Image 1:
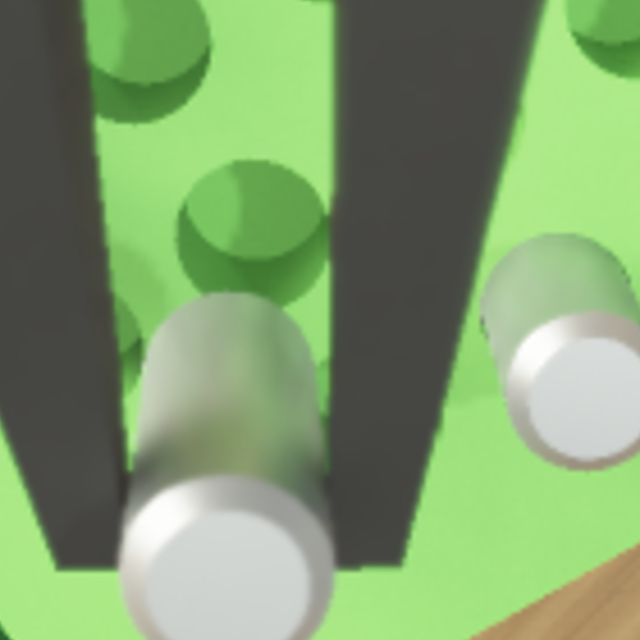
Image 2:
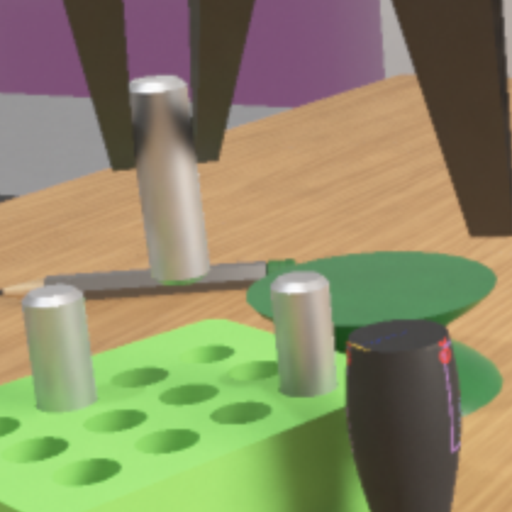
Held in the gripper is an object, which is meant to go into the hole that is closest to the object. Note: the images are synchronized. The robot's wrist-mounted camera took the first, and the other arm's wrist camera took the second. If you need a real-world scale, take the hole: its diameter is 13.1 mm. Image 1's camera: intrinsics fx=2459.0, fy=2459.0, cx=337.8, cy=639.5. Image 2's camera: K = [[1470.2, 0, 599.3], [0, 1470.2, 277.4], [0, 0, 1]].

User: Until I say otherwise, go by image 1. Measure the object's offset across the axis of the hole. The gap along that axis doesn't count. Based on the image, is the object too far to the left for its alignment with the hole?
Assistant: Yes
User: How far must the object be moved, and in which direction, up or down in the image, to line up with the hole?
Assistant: 3.8 mm up
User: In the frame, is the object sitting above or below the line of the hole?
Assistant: Below
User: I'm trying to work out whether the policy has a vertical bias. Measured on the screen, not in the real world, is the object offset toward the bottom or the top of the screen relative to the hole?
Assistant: Bottom
